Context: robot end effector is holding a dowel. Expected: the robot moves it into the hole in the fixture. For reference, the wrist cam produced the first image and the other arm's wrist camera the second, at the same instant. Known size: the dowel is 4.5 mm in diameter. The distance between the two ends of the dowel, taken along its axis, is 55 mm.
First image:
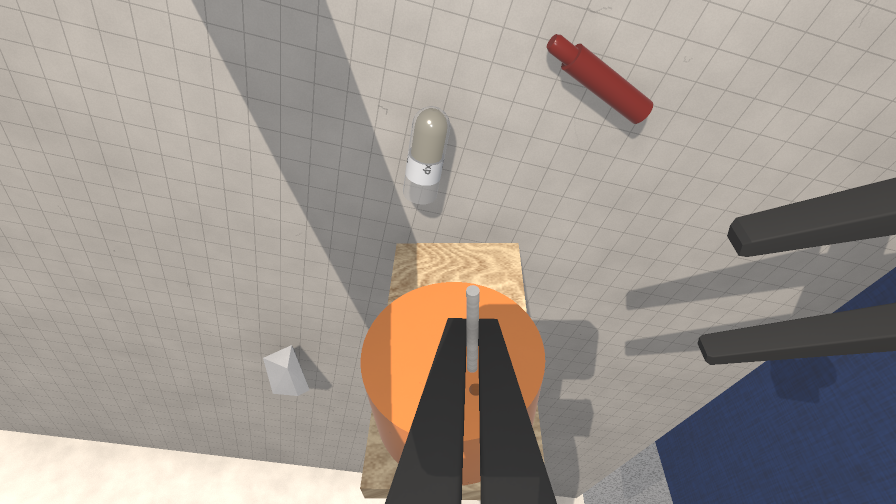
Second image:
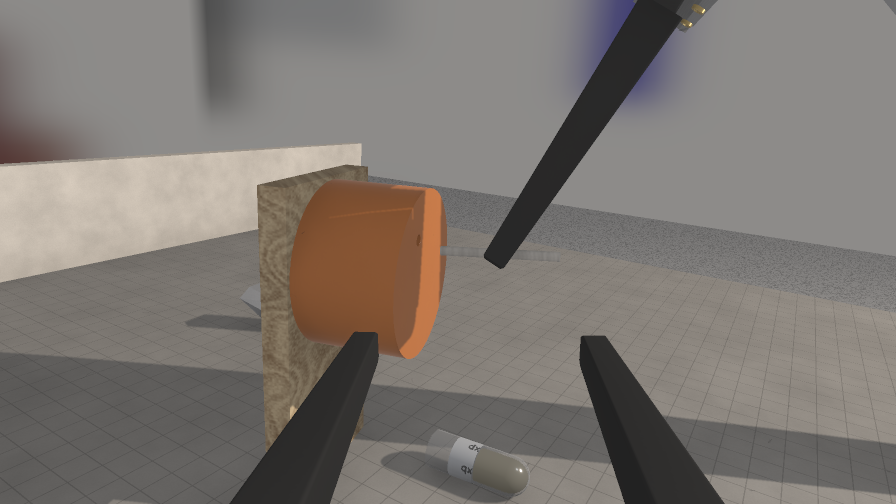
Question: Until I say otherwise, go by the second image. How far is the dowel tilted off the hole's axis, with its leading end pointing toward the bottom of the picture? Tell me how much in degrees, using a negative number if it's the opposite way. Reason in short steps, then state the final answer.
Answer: Leading end at [441, 250]
50 mm back along its center line: [547, 256]
If it were straight, that would be at [547, 264]
The difference has a component of 7.9 px toward the top of the picture
At about 2.21 px/mm, that's 7.9 / 2.21 = 3.6 mm
Its tail end leans asin(3.6 / 50) = 4° that way, so its leading end points toward the bottom of the picture
Answer: 4

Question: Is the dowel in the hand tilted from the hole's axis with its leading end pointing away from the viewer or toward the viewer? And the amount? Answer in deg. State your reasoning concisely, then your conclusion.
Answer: If it were straight, the dowel would be seen about 75° from end-on
It's seen about 74° from end-on
Its tail end leans 75 - 74 = 1° toward the viewer, so its leading end points away from the viewer
Answer: Away, 1°

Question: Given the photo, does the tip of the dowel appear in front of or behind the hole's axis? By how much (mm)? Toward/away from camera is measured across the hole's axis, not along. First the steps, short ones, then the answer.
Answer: The second image: leading end at [441, 250], hole at [418, 240]
The first image: leading end at [472, 367], hole at [475, 389]
Let g be the gap along the axis, d the offset away from the second image's camera, and s the offset downward in the second image
s ≈ 3.4 mm
In the second image it looks 11.1 mm out along the axis: 0.96 g + 0.3 d = 11.1
In the first image it looks -1.8 mm across the axis (right is positive): -0.97 d + 0.23 s = -1.8
Solving: g = 10.7 mm, d = 2.7 mm
Answer: Behind, 2.7 mm
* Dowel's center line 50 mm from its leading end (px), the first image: [472, 300]
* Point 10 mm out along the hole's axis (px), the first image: [476, 377]
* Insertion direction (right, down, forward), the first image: [0.03, 0.71, 0.71]
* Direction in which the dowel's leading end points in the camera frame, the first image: [0.04, 0.65, 0.75]
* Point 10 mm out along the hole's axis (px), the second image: [438, 242]
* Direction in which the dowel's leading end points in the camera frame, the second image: [-0.96, -0.05, 0.26]
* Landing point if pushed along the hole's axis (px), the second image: [419, 247]
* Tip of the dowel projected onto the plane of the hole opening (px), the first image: [472, 380]

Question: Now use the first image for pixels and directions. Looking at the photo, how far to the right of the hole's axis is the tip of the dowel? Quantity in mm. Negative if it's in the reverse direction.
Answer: -1.7
